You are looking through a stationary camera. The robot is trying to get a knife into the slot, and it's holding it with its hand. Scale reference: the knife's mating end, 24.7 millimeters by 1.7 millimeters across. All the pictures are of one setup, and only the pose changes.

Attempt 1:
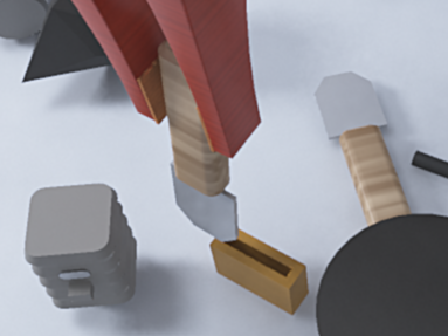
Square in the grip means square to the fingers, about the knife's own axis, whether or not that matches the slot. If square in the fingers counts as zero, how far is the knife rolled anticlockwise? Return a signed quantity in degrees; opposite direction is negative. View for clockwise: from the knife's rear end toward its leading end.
-1
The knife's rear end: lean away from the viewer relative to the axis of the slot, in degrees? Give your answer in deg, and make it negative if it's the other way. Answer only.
0
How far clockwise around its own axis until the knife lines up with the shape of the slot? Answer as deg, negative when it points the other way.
-1
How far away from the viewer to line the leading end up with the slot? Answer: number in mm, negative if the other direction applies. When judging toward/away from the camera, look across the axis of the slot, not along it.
-7.4
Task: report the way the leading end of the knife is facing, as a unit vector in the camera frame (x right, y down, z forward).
[-0.09, 0.59, 0.80]
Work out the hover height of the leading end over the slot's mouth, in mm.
10.0 mm

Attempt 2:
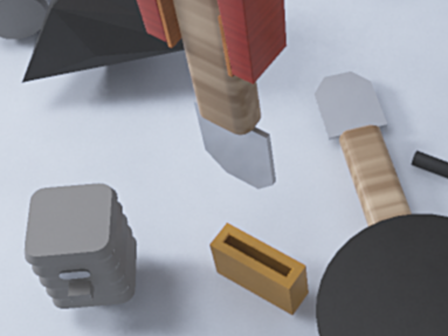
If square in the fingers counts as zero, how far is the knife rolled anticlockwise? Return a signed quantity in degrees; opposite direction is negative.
0
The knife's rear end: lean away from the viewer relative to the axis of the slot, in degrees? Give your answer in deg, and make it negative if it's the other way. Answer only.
0
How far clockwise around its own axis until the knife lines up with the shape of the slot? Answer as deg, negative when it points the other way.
0
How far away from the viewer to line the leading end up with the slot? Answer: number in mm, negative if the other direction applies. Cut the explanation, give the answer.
0.0
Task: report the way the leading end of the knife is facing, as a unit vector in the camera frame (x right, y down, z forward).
[-0.01, 0.57, 0.82]
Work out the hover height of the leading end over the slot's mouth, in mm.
47.6 mm

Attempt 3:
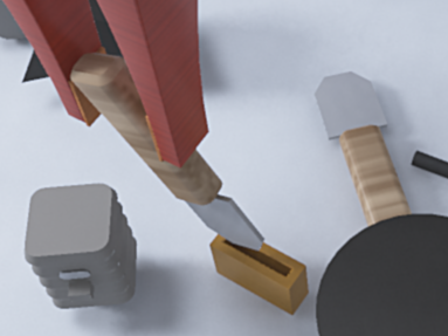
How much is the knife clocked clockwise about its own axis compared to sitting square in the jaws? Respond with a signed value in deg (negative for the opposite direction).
-1
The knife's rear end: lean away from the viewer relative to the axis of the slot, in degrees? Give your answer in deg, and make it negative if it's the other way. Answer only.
11
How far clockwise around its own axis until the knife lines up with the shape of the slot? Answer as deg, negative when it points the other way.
3
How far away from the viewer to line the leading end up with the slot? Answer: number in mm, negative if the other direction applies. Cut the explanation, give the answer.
0.9
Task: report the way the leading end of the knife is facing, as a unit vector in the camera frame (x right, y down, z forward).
[0.35, 0.60, 0.72]
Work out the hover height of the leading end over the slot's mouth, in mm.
9.2 mm

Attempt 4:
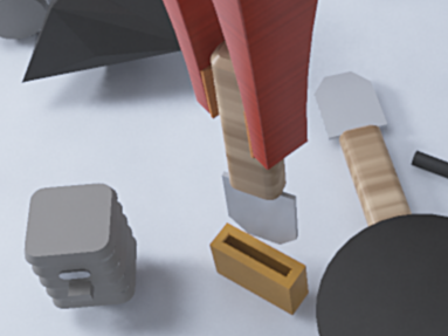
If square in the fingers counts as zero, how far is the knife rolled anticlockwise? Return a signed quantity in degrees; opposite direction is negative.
26
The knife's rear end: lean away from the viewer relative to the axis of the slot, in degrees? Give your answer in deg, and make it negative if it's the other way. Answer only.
1
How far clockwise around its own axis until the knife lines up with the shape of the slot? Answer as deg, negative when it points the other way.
10
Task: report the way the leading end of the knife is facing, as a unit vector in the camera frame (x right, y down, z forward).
[-0.04, 0.59, 0.80]
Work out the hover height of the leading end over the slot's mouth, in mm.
10.7 mm

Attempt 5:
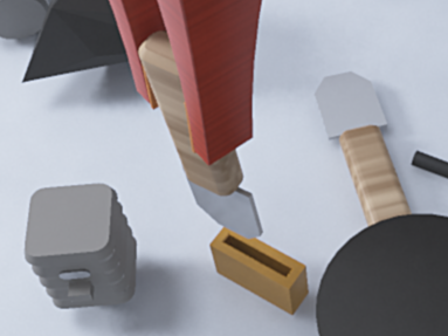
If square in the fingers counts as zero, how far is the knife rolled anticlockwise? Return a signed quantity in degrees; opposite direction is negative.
18
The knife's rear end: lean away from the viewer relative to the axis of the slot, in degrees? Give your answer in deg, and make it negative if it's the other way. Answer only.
0
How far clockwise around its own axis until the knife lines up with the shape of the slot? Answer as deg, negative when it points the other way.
1
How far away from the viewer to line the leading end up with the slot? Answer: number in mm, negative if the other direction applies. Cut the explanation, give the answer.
1.7
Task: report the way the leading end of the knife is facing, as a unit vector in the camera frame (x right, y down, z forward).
[0.04, 0.55, 0.83]
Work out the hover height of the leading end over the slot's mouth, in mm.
22.2 mm

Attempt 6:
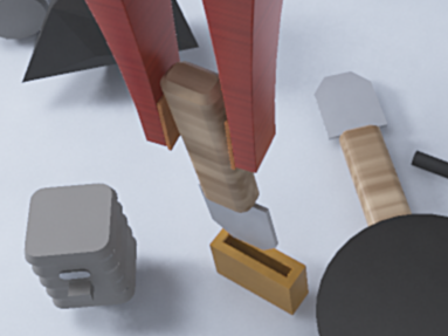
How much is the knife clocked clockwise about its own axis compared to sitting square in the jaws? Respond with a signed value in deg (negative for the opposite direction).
8
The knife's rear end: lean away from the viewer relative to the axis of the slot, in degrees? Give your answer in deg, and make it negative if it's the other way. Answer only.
-1
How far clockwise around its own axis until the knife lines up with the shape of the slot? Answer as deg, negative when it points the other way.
4
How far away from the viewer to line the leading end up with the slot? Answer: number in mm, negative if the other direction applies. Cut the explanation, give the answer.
0.4
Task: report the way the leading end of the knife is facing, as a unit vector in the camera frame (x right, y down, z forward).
[0.05, 0.54, 0.84]
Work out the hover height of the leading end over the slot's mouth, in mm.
10.3 mm

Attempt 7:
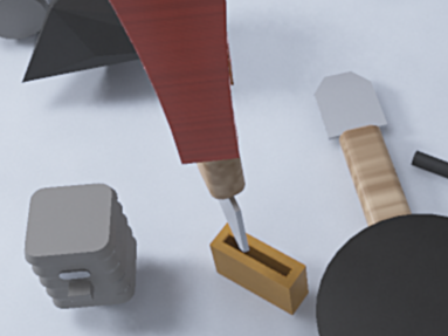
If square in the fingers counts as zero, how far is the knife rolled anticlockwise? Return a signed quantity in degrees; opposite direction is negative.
18
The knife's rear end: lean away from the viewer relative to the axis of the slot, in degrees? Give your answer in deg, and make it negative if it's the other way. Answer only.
0
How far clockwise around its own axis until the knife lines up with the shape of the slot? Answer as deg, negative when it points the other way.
-33
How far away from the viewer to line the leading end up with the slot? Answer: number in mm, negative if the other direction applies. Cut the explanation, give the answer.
6.3
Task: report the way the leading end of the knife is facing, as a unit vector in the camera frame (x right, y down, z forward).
[-0.01, 0.57, 0.82]
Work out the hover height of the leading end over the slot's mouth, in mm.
28.6 mm

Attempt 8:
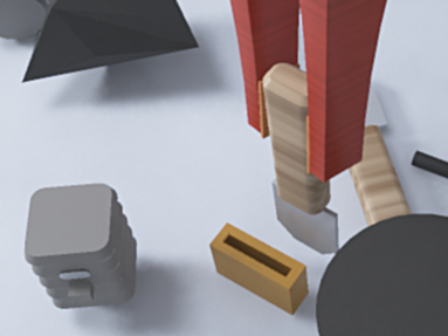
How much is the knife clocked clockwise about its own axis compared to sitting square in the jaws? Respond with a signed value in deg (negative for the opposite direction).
-14
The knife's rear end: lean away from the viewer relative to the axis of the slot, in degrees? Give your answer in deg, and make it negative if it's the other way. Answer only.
0
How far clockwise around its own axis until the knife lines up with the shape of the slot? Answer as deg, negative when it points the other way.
-2
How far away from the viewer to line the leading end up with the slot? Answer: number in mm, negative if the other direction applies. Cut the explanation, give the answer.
-0.5
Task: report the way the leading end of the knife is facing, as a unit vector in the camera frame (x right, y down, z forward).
[-0.01, 0.57, 0.82]
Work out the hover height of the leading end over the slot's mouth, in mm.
0.2 mm
